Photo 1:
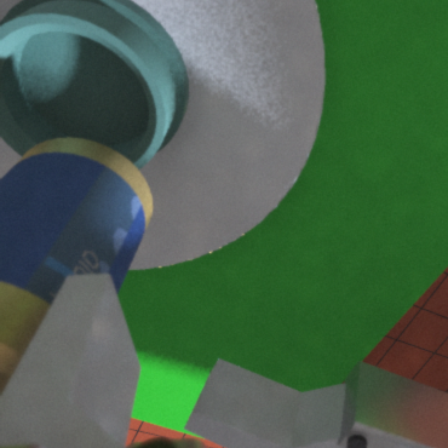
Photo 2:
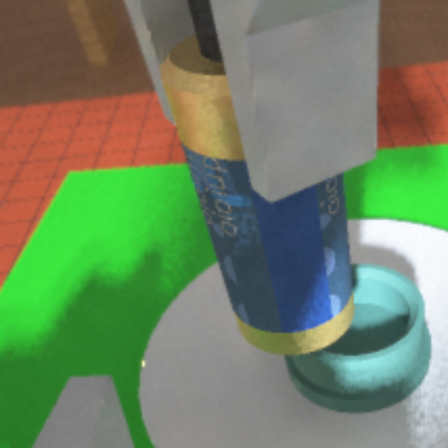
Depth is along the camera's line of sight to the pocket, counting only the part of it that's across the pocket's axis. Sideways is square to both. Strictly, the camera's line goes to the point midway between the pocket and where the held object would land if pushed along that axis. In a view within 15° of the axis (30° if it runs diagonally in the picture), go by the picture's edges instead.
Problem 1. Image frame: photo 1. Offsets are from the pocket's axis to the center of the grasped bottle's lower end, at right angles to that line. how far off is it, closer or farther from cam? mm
farther, 11.6 mm
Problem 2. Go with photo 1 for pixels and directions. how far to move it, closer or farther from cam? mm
closer, 11.6 mm
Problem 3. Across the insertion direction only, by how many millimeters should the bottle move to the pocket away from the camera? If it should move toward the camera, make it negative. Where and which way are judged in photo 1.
-11.6 mm
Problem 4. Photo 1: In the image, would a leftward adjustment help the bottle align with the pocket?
Yes
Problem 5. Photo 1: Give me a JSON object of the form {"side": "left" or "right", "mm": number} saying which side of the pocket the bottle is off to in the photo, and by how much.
{"side": "right", "mm": 12.0}
